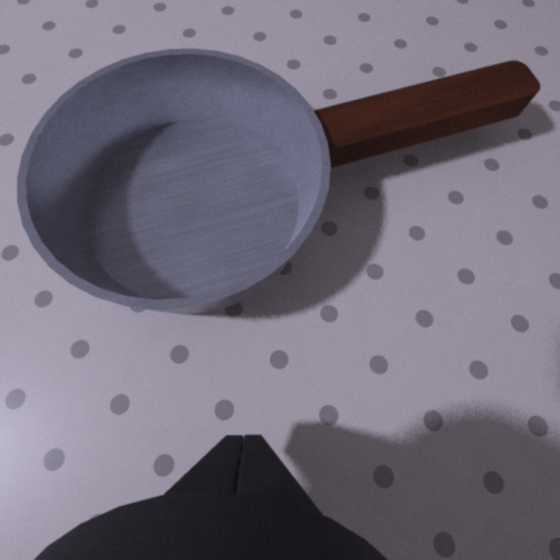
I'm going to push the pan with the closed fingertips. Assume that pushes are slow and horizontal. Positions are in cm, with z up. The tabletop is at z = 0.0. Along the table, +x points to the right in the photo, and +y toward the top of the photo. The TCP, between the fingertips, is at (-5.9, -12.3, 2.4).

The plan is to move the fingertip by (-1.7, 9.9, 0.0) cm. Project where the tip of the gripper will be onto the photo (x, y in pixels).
(211, 195)

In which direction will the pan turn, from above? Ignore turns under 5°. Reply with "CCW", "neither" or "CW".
neither

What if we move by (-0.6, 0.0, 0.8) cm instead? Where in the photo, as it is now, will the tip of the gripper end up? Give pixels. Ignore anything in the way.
(223, 451)

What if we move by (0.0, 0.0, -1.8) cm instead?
(247, 444)

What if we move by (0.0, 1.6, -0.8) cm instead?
(247, 400)

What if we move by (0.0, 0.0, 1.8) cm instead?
(239, 455)

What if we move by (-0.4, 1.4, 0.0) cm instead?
(234, 406)
